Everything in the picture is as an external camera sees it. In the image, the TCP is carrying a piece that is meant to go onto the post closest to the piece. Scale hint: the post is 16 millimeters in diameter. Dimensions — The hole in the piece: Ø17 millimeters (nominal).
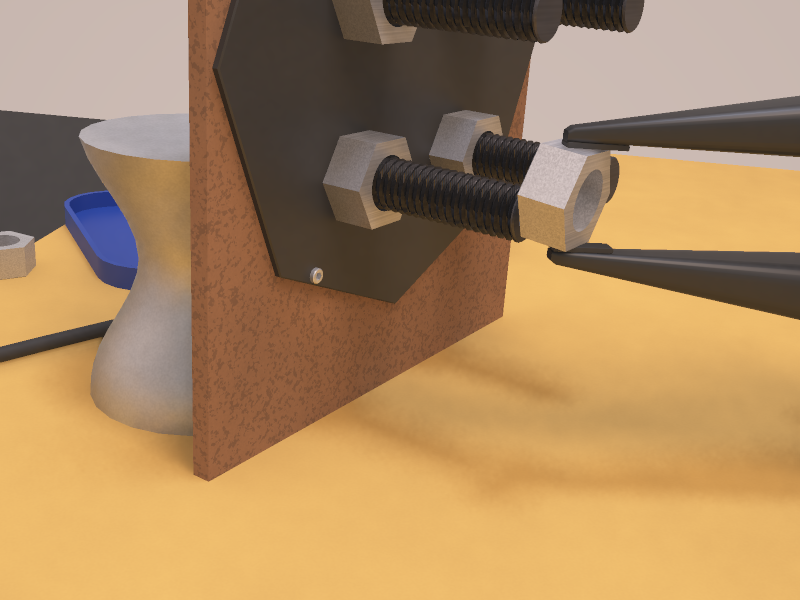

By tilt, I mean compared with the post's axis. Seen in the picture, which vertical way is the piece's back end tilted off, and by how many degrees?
Down, 5°
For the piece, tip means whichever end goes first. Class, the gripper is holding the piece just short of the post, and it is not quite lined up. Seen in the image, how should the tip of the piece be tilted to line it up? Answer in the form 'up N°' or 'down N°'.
down 5°
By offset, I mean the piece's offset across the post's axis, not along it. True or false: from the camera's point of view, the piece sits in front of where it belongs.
True
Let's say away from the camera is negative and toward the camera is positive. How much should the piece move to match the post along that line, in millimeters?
-2.3 mm
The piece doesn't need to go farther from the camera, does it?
Yes, it does.
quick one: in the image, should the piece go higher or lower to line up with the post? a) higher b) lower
b
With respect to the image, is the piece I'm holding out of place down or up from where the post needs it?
up
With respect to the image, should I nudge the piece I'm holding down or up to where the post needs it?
down
